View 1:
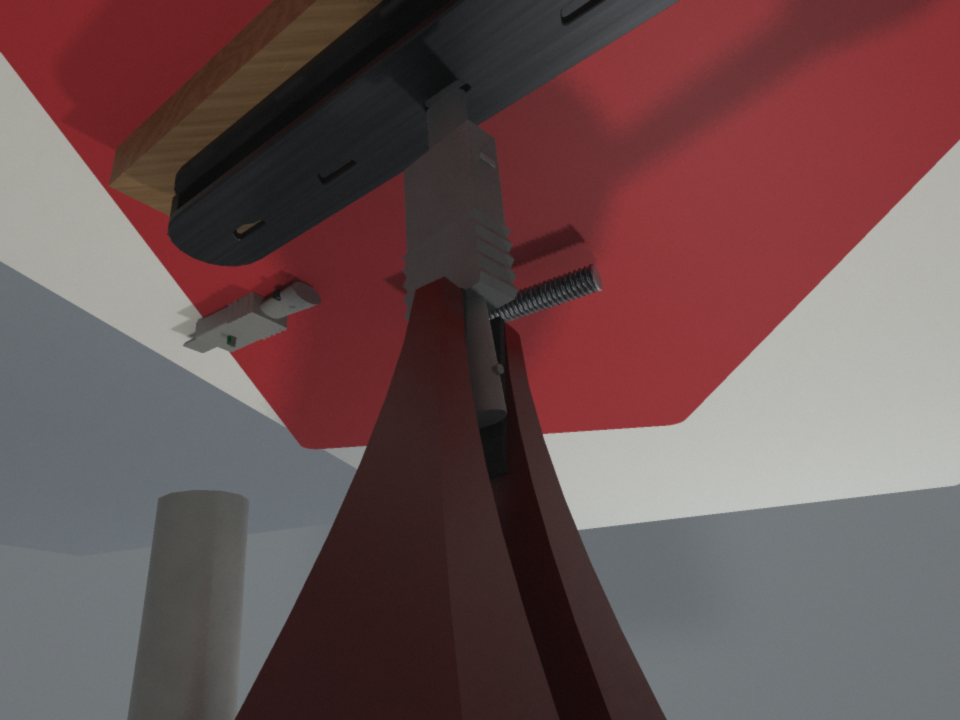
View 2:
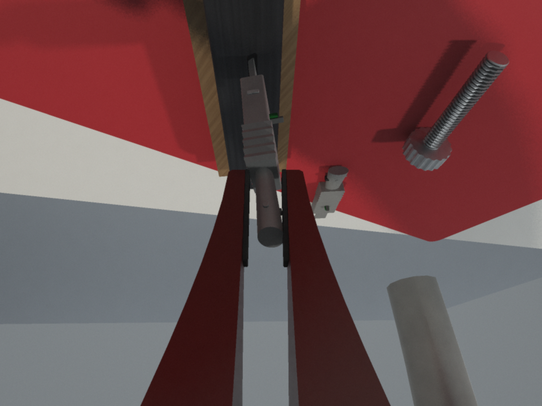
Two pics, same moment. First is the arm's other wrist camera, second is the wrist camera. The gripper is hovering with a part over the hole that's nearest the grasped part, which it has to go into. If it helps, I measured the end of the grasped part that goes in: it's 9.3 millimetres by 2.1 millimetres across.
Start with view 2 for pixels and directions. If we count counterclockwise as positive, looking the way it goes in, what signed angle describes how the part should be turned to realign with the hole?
-7°
